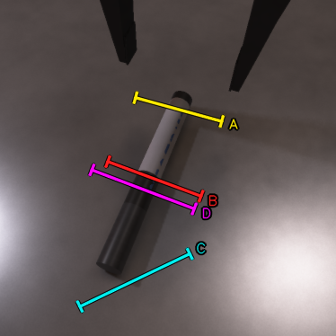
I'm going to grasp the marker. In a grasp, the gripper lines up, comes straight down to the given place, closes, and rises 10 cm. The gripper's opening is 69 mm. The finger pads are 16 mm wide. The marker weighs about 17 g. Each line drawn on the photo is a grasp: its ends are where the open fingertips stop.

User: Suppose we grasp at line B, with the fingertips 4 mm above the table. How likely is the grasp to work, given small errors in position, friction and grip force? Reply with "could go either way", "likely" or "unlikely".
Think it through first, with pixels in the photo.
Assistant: Open fingertips: (107, 161) and (200, 196)
Way in: clear.
The fingers overlap it by 12 mm from their tips.
Width at the pads: 16 mm
Once gripped, the pads press on it head-on.
Weight: about 17 g
Center of mass: (150, 171), 2 mm horizontally from the middle of where it's gripped
The pads can hold that.
Answer: likely
